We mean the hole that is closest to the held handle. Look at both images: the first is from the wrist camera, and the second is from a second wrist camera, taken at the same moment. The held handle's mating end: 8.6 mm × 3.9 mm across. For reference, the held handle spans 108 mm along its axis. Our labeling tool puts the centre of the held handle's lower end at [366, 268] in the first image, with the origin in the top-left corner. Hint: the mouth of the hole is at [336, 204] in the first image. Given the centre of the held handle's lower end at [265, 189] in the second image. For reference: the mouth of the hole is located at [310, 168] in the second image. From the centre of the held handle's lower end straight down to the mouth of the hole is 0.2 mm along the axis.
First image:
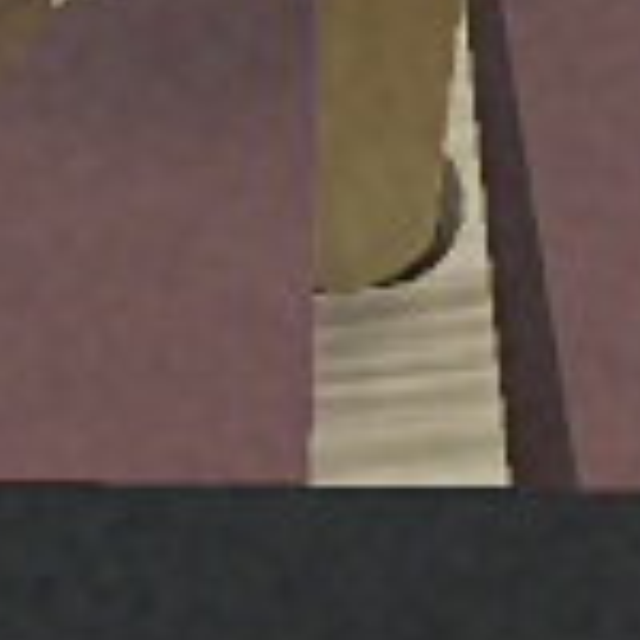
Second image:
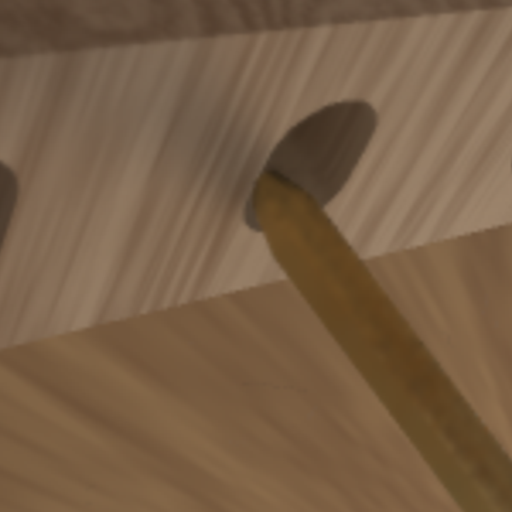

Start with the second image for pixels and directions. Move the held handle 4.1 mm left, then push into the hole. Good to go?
Not yet. That move goes the wrong way. Roll the held handle 21° clockwise, as seen from its back end. Shift the held handle 4.1 mm right. Then guide it straight in.
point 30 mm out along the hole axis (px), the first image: [344, 16]
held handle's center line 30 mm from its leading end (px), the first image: [378, 76]
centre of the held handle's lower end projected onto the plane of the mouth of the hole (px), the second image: [263, 188]
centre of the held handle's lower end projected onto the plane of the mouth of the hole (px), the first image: [366, 269]
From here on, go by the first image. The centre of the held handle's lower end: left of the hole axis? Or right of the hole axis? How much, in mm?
right, 2.1 mm
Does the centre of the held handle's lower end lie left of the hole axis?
no
